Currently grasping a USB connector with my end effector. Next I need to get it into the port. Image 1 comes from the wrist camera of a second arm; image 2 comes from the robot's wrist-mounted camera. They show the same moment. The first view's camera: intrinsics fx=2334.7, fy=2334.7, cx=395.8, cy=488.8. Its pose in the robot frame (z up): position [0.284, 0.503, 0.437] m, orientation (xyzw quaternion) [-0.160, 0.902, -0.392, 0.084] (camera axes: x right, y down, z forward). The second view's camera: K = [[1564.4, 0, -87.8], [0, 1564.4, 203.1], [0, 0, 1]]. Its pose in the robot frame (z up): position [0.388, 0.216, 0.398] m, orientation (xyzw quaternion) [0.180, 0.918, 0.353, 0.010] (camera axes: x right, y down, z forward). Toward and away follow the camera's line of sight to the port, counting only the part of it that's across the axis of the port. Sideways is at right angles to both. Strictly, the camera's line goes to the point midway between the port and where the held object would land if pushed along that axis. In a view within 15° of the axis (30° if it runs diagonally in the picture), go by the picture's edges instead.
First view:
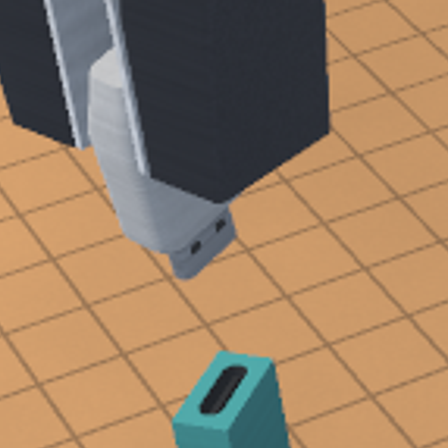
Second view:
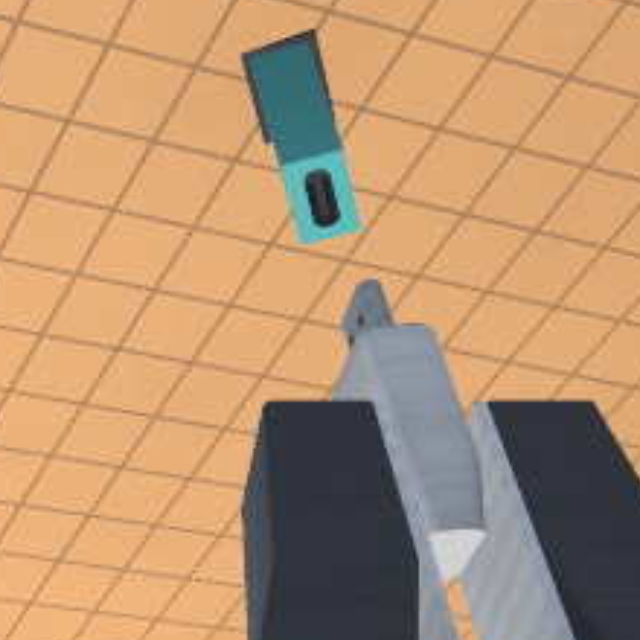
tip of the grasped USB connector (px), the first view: x=206, y=255
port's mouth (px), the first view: x=222, y=389
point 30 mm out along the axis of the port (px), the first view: x=172, y=147
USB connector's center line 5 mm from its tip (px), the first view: x=195, y=219
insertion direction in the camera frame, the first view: [0.12, 0.75, 0.65]
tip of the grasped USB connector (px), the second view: x=360, y=302
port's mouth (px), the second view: x=322, y=198
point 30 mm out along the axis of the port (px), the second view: x=390, y=422
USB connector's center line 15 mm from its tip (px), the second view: x=403, y=437
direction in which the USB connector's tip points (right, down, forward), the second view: [-0.09, -0.78, 0.62]
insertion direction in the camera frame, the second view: [-0.02, -0.68, 0.73]
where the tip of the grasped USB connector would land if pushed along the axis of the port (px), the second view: x=324, y=188
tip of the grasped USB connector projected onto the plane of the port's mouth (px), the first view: x=232, y=382

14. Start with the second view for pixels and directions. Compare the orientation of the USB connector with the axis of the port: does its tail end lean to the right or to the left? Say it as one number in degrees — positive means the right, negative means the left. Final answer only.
0

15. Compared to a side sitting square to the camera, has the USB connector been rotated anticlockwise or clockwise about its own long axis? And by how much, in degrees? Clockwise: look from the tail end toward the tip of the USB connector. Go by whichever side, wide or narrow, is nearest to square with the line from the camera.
23° clockwise

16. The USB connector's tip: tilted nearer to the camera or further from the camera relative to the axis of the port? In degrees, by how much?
10° nearer

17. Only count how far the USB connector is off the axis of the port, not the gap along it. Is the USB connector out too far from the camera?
No

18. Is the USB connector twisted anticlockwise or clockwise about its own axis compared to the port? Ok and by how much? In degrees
20° clockwise

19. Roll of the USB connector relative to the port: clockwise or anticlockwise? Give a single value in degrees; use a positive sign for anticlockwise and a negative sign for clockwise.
-20
